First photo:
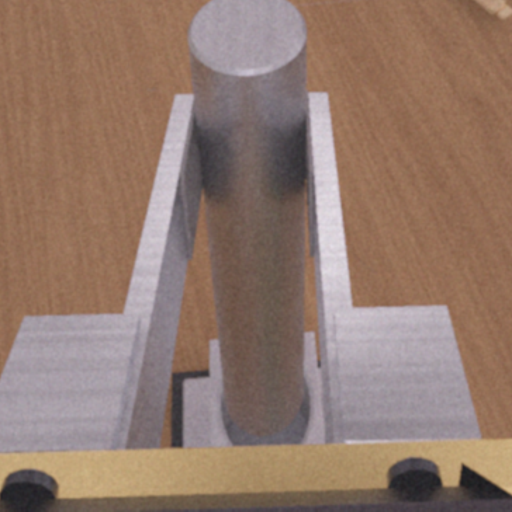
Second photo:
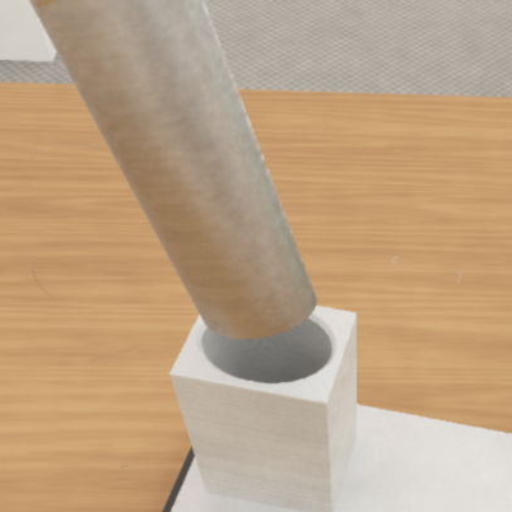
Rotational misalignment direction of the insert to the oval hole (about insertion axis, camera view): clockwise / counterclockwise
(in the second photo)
clockwise
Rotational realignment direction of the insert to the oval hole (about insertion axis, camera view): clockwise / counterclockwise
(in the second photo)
counterclockwise
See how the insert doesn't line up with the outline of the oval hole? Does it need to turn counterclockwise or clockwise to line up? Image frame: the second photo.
counterclockwise
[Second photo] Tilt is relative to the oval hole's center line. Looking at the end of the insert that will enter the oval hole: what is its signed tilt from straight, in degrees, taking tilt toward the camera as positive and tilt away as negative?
7.3°
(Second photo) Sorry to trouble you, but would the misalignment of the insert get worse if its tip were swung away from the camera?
No
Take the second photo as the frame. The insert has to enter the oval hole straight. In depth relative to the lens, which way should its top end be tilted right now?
Toward the lens
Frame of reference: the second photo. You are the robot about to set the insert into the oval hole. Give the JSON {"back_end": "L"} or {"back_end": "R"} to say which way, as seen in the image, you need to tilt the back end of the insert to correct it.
{"back_end": "R"}
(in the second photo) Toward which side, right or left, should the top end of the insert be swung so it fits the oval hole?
right
